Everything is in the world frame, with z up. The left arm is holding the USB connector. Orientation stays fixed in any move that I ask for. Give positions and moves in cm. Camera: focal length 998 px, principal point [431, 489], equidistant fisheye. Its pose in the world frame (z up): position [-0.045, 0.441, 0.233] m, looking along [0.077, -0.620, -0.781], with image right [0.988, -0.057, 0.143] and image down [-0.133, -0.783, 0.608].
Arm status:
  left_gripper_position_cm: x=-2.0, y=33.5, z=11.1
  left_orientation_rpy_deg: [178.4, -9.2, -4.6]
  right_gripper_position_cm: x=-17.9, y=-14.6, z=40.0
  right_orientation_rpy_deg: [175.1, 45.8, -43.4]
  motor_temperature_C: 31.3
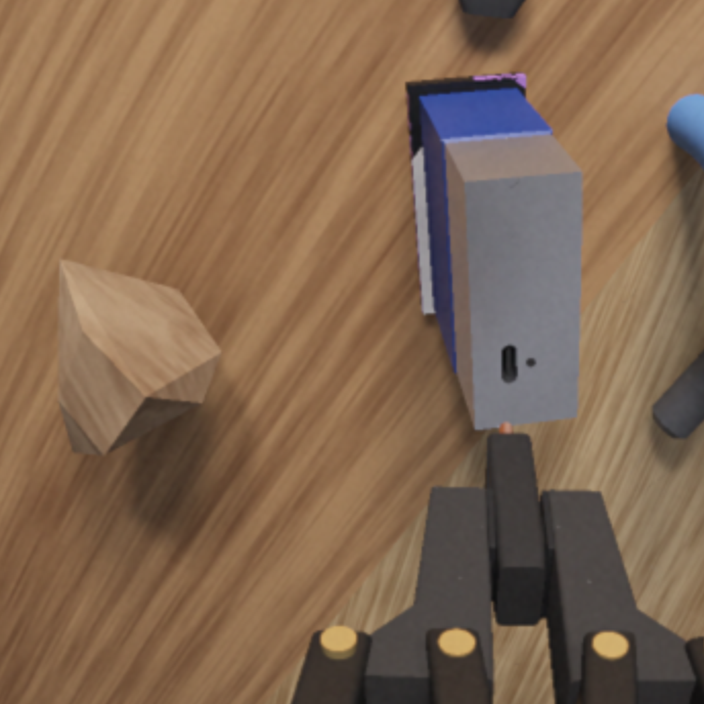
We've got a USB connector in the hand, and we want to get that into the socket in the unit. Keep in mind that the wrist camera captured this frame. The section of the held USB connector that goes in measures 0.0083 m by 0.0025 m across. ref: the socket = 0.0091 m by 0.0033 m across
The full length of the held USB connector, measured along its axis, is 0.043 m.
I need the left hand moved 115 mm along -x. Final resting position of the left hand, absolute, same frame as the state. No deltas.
x=-13.5, y=33.5, z=11.1
